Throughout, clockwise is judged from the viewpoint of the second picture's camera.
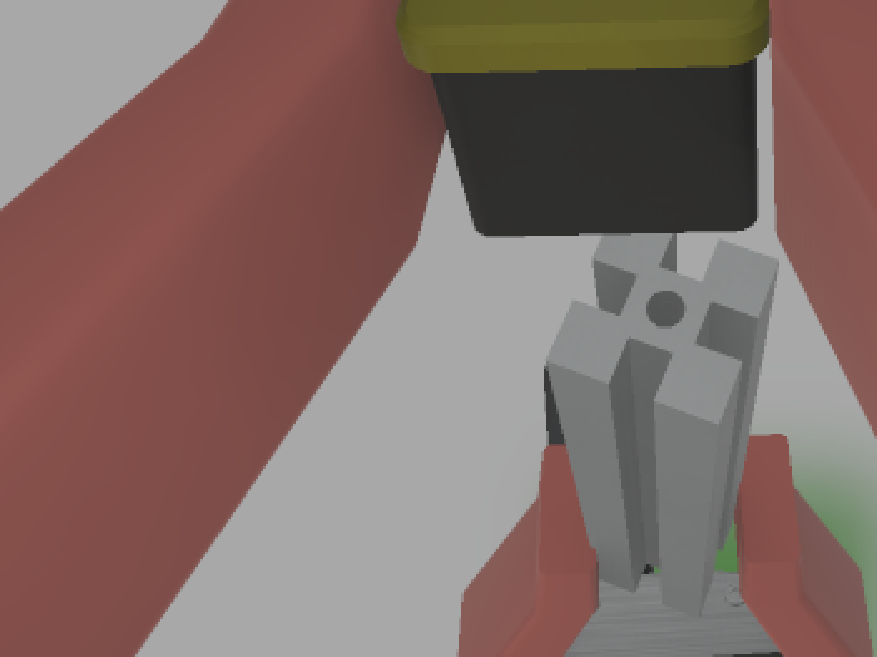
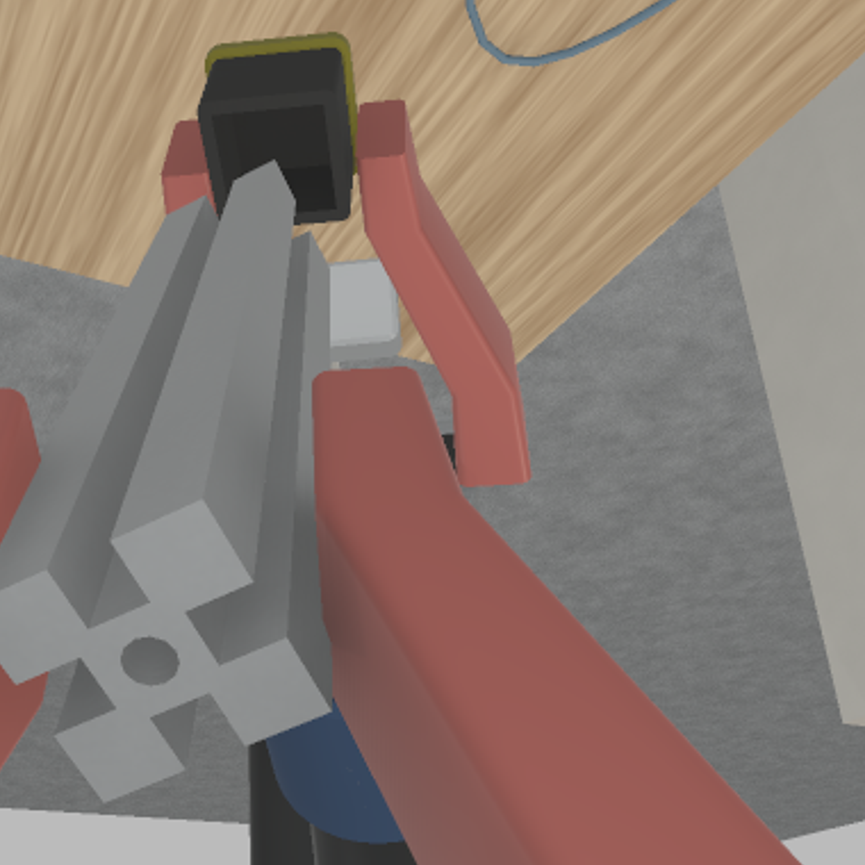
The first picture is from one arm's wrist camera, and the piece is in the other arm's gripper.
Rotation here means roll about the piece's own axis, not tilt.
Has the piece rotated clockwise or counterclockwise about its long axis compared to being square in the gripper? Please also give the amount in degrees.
23° counterclockwise
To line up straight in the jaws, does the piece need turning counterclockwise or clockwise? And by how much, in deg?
23° clockwise
